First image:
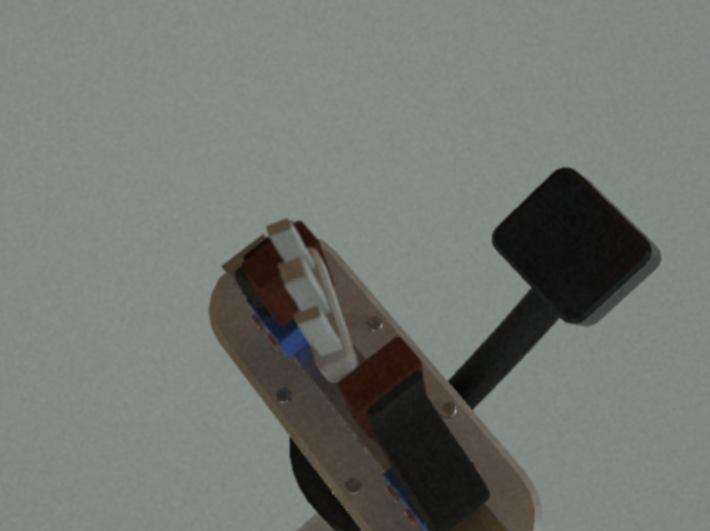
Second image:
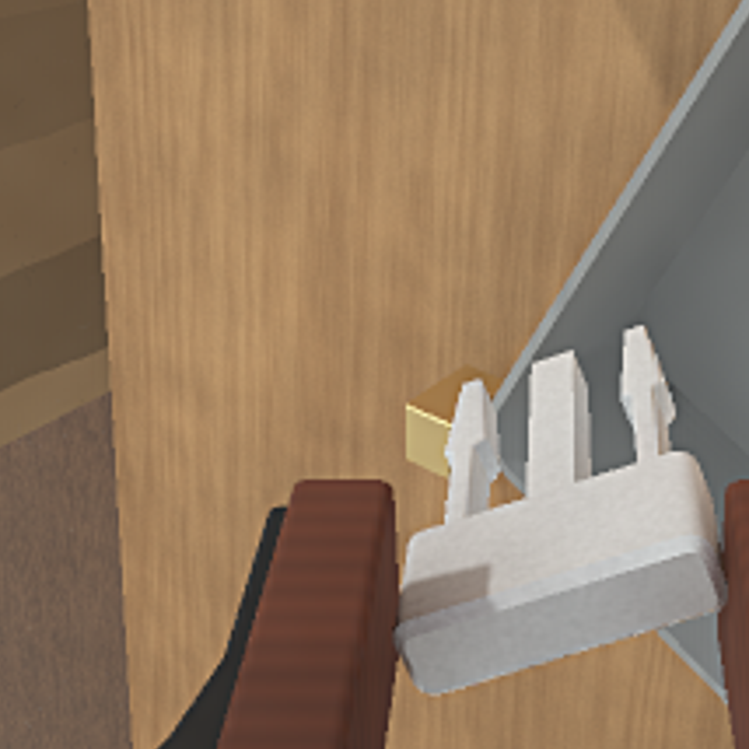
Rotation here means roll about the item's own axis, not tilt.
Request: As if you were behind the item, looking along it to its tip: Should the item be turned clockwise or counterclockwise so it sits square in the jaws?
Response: clockwise
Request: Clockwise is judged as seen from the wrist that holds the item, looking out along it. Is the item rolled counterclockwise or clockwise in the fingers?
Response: counterclockwise
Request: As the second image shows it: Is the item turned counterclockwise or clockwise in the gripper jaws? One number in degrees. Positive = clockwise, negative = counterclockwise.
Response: -20
